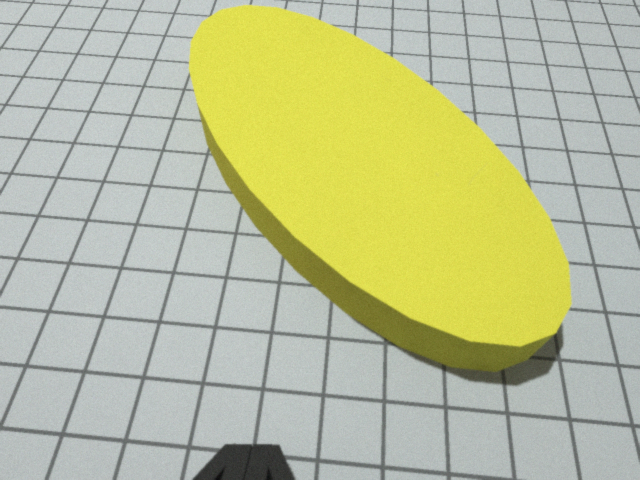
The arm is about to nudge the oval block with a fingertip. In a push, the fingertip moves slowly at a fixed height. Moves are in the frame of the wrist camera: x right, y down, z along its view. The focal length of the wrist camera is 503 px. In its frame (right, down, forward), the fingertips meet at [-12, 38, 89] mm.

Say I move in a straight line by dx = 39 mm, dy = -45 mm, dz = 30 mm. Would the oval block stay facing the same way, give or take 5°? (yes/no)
no

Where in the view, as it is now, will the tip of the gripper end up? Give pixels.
[433, 210]

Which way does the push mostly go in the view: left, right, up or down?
up

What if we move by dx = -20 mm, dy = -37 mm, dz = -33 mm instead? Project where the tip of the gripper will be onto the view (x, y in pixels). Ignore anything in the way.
[28, 250]
